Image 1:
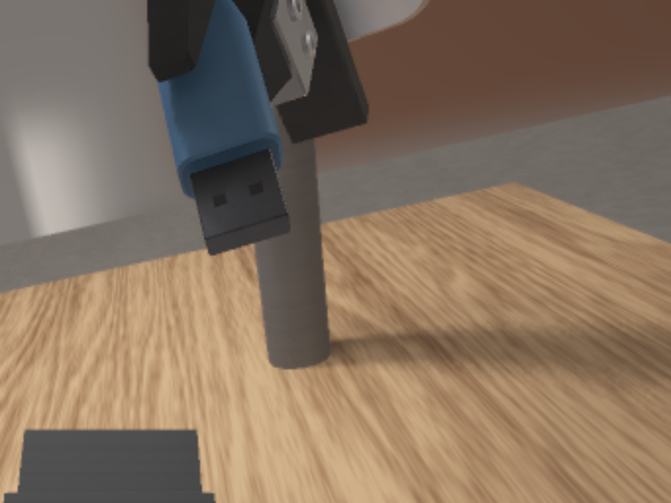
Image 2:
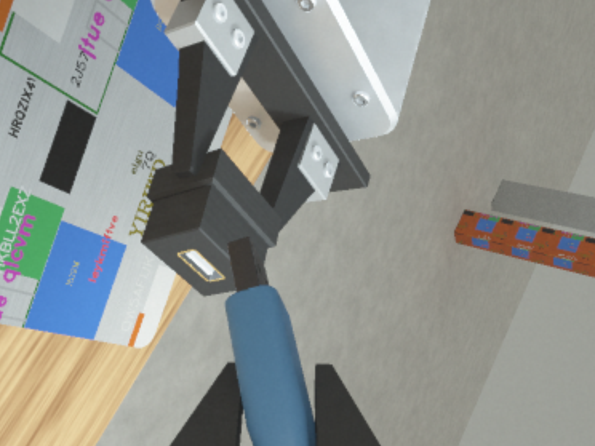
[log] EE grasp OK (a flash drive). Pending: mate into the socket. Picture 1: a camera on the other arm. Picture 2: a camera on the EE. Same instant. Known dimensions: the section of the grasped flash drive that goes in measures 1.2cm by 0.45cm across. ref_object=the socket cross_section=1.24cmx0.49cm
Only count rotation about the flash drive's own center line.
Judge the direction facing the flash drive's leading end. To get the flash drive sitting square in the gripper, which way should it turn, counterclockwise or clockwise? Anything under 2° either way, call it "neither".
counterclockwise
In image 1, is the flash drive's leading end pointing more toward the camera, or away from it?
toward
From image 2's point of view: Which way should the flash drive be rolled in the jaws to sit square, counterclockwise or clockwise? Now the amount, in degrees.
13° clockwise
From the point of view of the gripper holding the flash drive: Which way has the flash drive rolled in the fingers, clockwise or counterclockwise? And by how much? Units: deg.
13° counterclockwise
